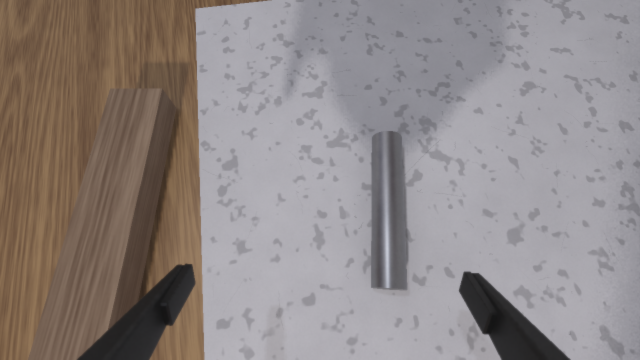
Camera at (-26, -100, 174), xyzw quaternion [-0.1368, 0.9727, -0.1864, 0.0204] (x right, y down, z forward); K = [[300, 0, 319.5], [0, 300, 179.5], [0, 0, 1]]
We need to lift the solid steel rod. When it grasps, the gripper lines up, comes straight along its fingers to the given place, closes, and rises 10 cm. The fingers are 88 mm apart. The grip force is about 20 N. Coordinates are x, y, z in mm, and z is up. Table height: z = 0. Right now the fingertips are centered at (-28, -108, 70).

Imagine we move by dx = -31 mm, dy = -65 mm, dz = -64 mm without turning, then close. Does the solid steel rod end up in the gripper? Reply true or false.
true

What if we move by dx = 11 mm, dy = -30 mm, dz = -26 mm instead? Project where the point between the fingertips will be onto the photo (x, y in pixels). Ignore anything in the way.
(320, 206)

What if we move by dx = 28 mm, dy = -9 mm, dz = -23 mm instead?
(266, 239)
